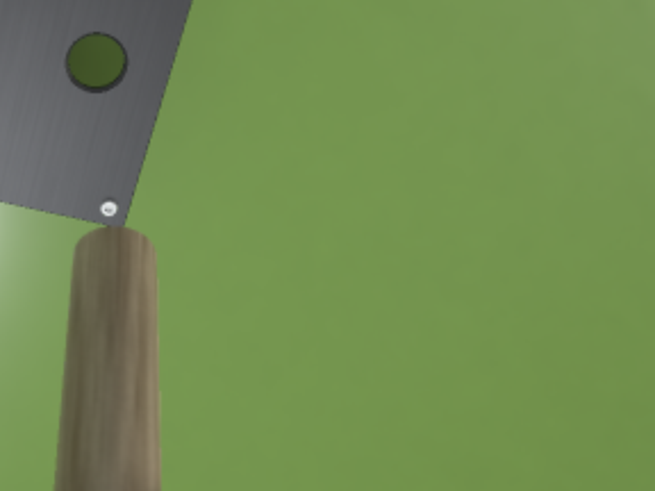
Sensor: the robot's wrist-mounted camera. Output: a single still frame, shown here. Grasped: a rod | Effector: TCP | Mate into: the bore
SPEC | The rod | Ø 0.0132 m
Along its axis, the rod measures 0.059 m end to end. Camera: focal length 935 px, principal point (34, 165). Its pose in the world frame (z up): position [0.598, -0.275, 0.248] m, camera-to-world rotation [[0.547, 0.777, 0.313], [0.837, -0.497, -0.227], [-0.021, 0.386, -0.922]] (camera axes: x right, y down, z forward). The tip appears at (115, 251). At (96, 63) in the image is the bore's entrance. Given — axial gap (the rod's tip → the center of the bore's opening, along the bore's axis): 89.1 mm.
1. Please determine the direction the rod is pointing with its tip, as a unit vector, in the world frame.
[-0.18, 0.20, -0.96]

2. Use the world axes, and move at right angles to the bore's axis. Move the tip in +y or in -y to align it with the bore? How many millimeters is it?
3.0 mm +y

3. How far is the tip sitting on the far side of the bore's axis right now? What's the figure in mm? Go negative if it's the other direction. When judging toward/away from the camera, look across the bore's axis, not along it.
4.5

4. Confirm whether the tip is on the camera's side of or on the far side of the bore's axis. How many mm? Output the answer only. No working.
4.5 mm to the far side

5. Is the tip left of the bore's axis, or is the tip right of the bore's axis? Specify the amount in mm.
1.3 mm left

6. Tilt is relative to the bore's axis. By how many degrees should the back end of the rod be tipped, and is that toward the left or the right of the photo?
6°, toward the right.

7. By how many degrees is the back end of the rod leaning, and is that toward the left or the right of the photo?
6°, toward the left.

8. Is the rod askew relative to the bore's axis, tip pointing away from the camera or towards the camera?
towards

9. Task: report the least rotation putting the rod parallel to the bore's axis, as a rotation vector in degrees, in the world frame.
[-12, -10, 0]
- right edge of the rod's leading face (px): (147, 249)
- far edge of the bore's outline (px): (100, 89)
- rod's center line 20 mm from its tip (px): (112, 347)
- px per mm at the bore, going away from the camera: 3.9
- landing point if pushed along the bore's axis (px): (93, 81)
